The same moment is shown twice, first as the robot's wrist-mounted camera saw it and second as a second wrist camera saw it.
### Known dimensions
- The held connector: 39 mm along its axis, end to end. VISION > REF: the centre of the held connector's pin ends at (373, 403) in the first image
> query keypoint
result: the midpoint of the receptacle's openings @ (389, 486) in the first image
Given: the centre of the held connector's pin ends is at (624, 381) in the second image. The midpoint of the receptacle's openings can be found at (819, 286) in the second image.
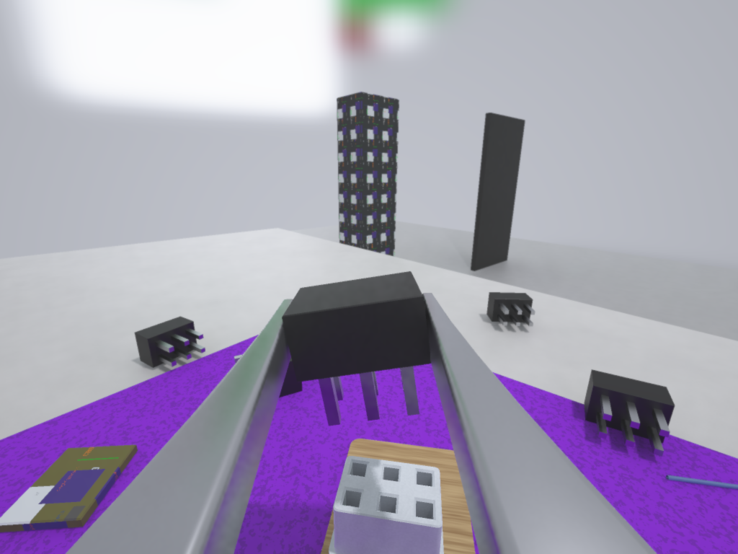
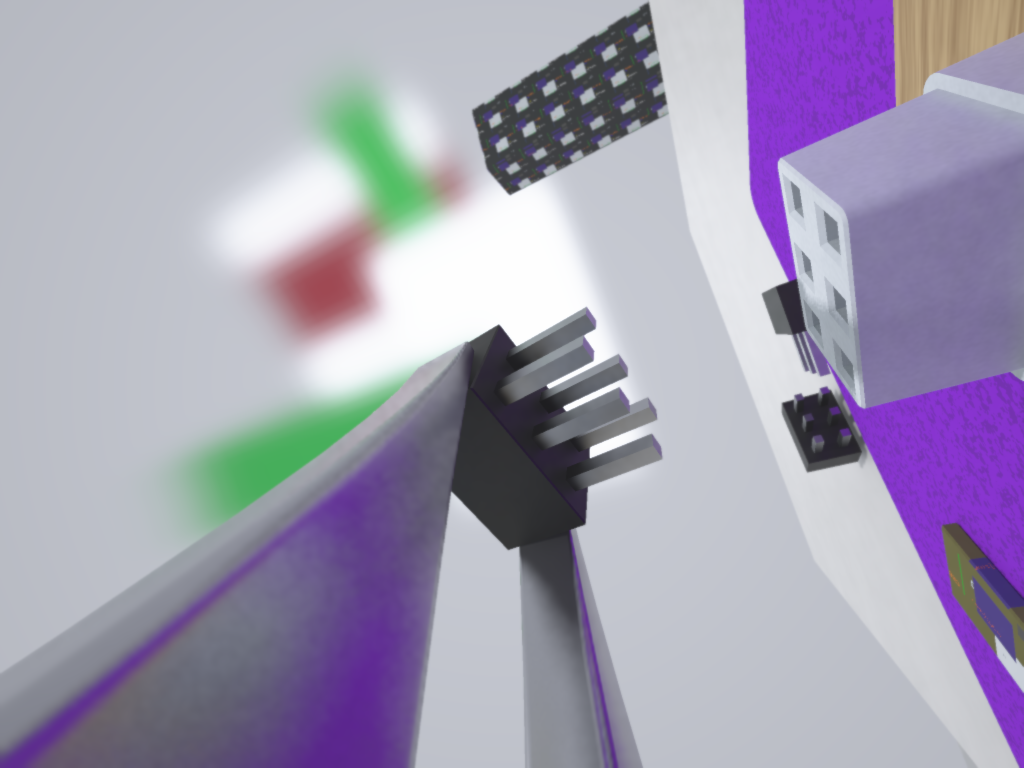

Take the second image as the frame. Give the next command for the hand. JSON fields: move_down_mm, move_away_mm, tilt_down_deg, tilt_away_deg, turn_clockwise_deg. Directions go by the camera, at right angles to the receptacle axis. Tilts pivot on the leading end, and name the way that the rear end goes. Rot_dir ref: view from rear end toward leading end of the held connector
{"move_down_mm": -4.8, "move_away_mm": -3.7, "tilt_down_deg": -7, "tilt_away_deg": -6, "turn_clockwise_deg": 9}
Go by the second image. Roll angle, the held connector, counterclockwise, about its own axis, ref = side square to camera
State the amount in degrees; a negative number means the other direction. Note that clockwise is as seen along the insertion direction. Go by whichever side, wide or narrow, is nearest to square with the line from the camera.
-29
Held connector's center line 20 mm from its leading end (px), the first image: (363, 347)
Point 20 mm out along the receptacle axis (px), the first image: (391, 439)
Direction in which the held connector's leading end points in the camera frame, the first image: [0.16, 0.95, 0.26]
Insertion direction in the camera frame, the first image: [0.00, 0.96, 0.29]
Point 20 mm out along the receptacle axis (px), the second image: (687, 331)
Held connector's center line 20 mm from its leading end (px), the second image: (536, 422)
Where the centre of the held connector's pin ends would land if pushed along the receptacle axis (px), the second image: (824, 316)
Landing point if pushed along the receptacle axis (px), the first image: (372, 484)
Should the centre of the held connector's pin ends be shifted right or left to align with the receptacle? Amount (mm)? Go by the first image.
6.0 mm right
